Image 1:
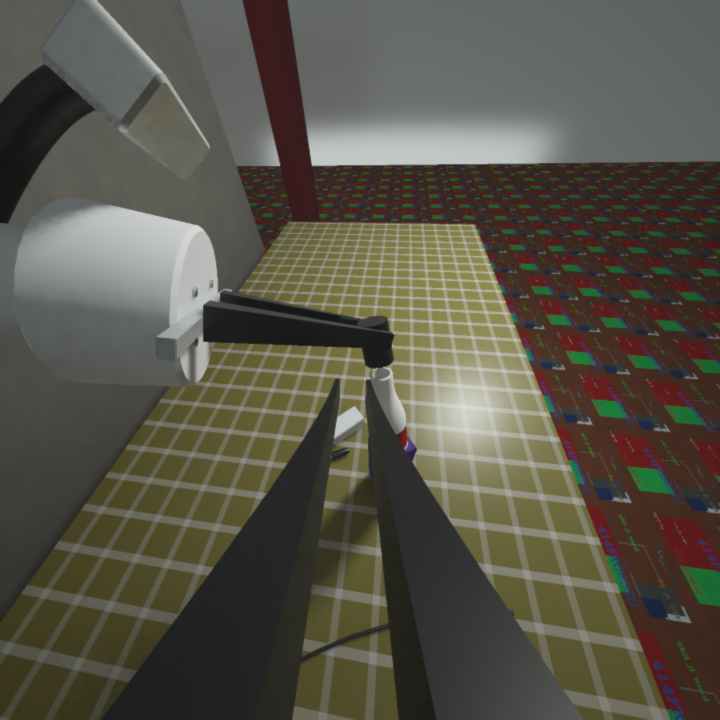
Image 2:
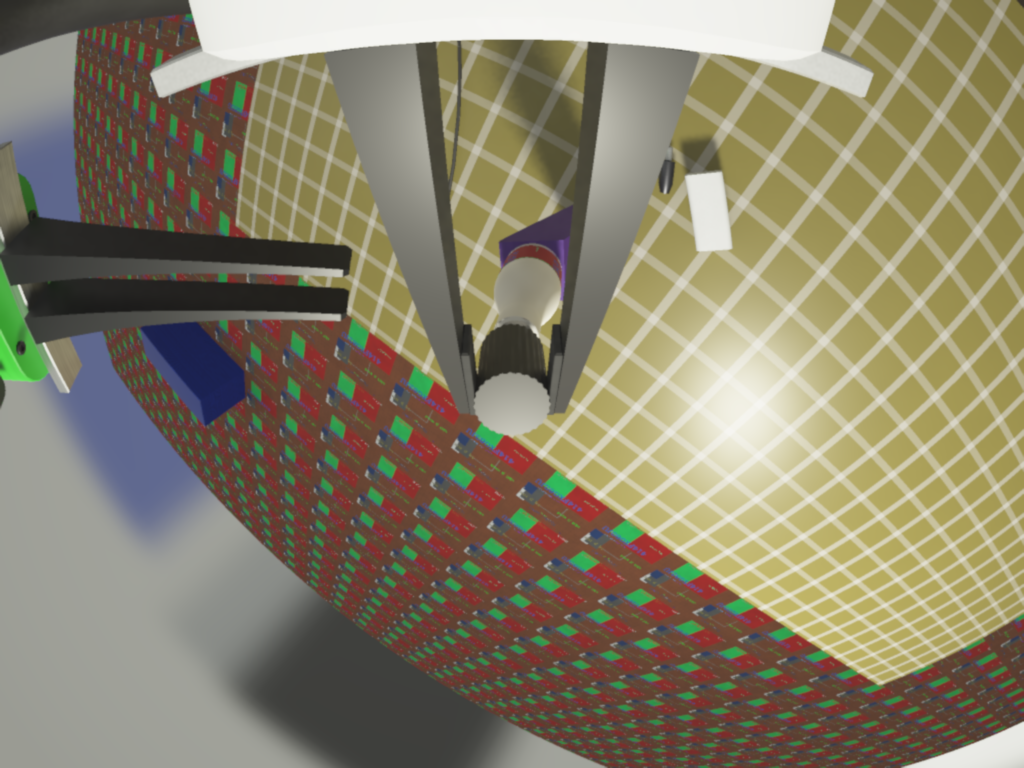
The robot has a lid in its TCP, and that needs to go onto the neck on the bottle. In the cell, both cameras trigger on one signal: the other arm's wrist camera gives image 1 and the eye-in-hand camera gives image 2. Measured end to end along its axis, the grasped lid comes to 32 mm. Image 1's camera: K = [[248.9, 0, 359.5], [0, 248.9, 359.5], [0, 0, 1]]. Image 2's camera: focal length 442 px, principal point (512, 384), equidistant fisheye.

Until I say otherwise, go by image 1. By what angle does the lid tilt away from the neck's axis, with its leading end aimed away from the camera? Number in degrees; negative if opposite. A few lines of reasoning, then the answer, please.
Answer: If it were straight, the lid would be seen about 56° from end-on
It's seen about 62° from end-on
Its rear end leans 62 - 56 = 6° away from the camera, so its leading end points toward the camera
Answer: -6
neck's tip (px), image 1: (381, 373)
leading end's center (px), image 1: (379, 361)
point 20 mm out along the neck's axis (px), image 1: (377, 351)
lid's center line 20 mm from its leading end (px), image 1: (374, 336)
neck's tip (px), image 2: (515, 337)
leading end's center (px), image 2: (512, 352)
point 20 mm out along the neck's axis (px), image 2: (508, 364)
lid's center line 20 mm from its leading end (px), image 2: (512, 383)
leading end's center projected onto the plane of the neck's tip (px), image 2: (515, 337)
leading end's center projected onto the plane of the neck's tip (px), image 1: (381, 373)
